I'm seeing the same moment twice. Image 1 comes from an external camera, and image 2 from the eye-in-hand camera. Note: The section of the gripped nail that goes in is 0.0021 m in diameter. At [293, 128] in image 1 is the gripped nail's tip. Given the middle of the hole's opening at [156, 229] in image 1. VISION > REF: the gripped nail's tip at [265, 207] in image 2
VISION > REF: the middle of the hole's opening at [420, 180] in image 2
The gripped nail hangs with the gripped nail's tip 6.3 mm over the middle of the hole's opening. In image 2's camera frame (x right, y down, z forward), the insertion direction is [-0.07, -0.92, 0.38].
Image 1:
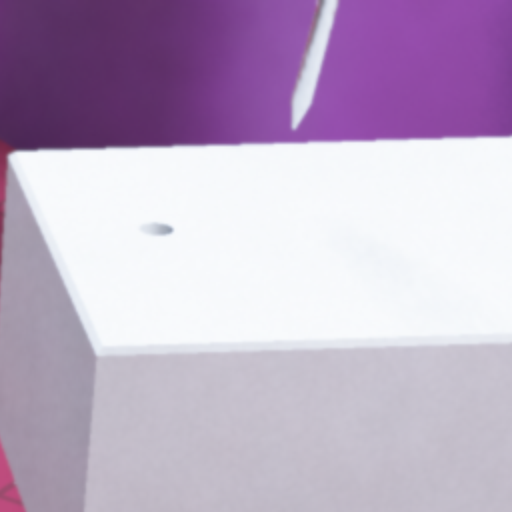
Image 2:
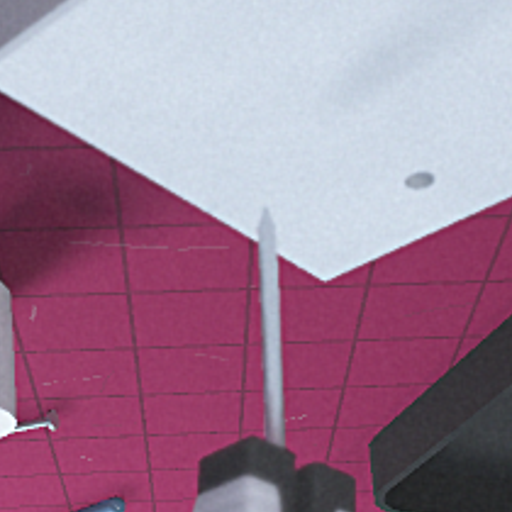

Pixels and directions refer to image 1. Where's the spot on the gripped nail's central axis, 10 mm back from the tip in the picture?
[317, 40]
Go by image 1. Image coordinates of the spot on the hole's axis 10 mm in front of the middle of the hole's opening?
[164, 138]
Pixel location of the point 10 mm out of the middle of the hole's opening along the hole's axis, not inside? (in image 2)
[429, 251]
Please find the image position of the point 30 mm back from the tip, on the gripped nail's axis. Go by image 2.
[274, 428]
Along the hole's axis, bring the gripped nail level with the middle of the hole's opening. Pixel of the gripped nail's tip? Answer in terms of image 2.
[262, 161]
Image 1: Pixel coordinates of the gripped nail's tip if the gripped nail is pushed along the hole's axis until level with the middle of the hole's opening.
[287, 184]
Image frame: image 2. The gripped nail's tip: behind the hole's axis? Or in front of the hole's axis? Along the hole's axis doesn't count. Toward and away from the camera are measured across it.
in front
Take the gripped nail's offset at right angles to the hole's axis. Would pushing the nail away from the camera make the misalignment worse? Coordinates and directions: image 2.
No
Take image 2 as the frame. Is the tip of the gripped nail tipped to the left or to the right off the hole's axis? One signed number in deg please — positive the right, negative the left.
0.8
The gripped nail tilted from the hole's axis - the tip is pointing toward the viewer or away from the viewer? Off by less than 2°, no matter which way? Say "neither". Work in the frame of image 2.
away
